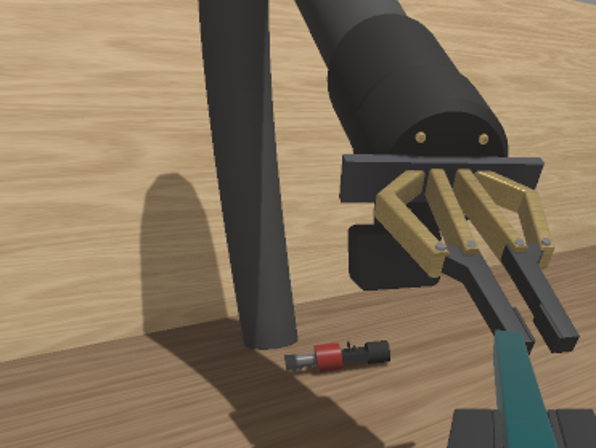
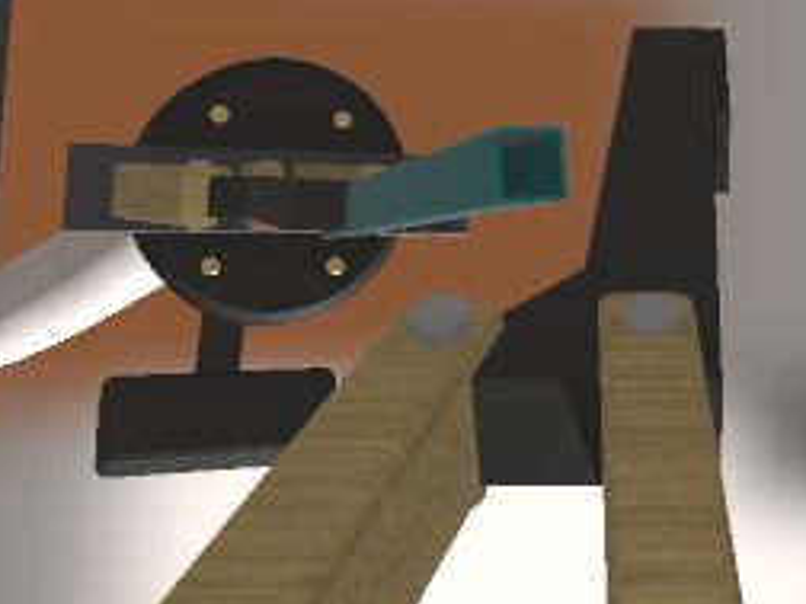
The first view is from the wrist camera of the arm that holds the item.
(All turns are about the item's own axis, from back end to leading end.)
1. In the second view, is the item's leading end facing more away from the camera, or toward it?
Toward

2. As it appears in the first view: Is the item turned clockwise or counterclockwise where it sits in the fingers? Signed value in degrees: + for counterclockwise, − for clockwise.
-5
